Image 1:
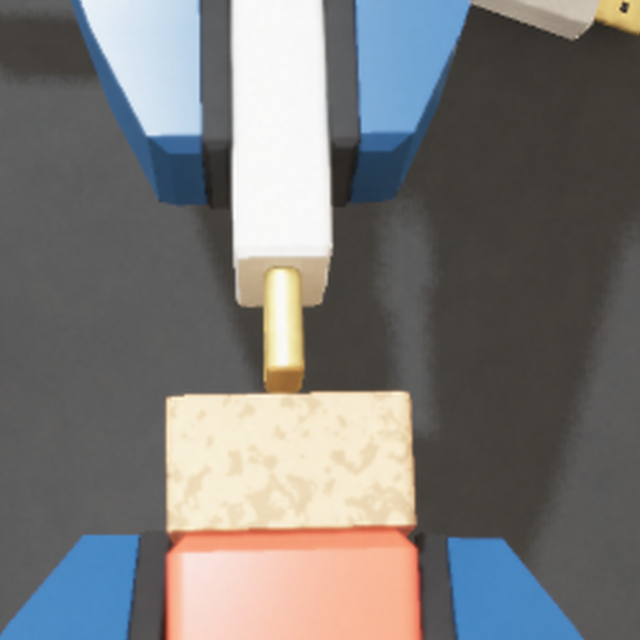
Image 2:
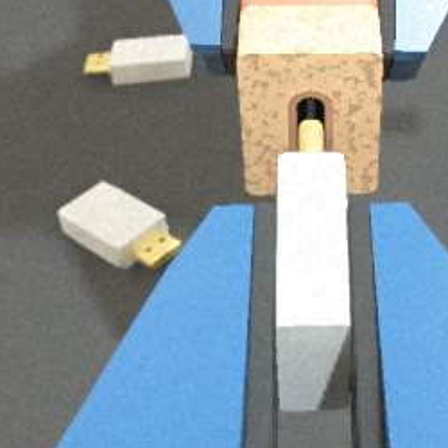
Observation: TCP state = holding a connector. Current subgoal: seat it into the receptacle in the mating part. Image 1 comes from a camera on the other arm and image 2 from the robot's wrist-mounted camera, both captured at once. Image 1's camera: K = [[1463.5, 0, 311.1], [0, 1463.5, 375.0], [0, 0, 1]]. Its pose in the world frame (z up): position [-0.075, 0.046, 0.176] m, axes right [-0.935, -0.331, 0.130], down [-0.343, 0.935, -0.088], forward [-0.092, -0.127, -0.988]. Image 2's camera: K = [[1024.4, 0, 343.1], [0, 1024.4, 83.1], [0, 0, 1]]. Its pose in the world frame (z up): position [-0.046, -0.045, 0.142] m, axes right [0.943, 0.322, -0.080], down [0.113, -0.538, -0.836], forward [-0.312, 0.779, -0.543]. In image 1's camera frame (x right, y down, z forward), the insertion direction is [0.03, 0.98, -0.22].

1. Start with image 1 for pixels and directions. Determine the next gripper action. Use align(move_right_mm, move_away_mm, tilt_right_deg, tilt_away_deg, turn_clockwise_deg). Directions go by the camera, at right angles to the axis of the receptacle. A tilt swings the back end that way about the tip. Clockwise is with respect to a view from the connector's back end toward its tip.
align(0.0, 0.0, 0, 0, 0)

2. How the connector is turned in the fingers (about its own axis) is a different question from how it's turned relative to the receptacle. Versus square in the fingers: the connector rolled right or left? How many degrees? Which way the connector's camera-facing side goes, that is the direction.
0 deg

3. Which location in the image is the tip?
(284, 382)

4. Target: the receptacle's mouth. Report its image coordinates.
(285, 425)

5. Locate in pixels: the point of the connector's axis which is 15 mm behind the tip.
(278, 172)

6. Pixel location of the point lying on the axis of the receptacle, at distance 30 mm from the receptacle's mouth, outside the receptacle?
(274, 13)

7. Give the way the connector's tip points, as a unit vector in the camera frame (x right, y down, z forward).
[0.03, 0.98, -0.22]

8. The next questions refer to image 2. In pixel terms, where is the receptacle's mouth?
(310, 127)

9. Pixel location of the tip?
(311, 147)

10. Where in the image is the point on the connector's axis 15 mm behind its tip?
(312, 258)

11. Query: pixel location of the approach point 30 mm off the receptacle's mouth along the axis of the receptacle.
(313, 368)

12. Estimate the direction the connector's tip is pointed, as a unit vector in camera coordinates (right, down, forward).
[-0.03, -0.65, 0.76]

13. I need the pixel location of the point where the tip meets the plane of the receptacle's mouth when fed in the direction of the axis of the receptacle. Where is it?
(310, 127)

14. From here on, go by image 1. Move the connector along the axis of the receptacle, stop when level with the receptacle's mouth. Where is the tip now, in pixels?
(285, 425)
